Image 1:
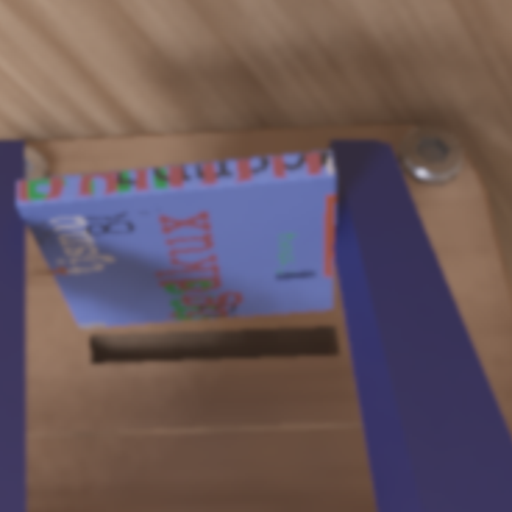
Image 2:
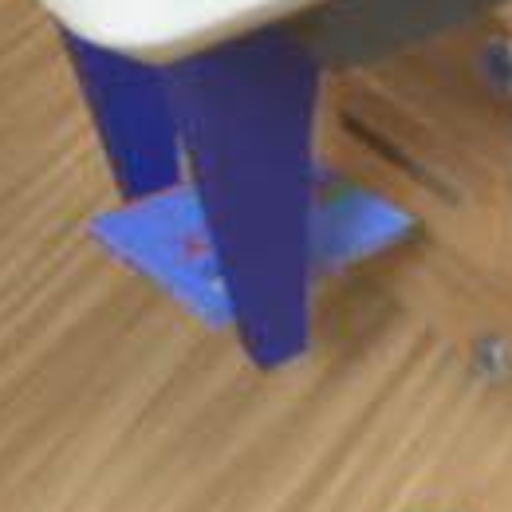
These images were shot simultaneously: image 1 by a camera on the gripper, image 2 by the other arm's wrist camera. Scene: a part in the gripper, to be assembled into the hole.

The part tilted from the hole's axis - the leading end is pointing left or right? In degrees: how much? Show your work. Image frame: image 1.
Leading end at (203, 308)
30 mm back along its center line: (174, 187)
If it were straight, that would be at (213, 146)
The difference has a component of 35.6 px left
At about 13.06 px/mm, that's 35.6 / 13.06 = 2.7 mm
Its rear end leans asin(2.7 / 30) = 5° that way, so its leading end points right
Final answer: Right, 5°

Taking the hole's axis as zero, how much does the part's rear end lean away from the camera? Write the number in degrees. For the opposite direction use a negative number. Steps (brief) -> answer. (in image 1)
Leading end at (203, 308)
30 mm back along its center line: (174, 187)
If it were straight, that would be at (213, 146)
The difference has a component of 42.4 px closer to the camera
At about 11.32 px/mm, that's 42.4 / 11.32 = 3.7 mm
Its rear end leans asin(3.7 / 30) = 7° that way, so its leading end points farther from the camera
Final answer: -7

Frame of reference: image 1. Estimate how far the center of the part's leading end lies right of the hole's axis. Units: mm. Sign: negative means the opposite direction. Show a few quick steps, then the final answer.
Leading end at (203, 308), hole at (213, 344)
Gap along the axis ≈ 8.8 mm
Pushed straight in, it lands at (201, 345)
Its miss has a component of 11.8 px left
Scale that way ≈ 10.02 px/mm
Offset = 11.8 / 10.02 = 1.2 mm
Final answer: -1.2
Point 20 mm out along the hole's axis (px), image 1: (220, 255)
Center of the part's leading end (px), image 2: (347, 186)
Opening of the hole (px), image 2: (396, 157)
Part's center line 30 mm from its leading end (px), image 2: (159, 266)
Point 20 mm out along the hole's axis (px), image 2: (269, 213)
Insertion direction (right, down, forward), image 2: [0.81, -0.38, 0.45]
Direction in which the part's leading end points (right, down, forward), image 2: [0.74, -0.35, 0.58]
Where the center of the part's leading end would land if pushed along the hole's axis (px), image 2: (402, 162)

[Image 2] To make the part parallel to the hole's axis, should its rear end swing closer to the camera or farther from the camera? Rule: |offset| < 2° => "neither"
Farther

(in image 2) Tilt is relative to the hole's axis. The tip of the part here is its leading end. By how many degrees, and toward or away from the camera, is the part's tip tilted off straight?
9 degrees, away from the camera.

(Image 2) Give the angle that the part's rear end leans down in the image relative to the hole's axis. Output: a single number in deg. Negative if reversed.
-1

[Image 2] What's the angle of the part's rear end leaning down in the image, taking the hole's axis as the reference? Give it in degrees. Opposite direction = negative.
-1
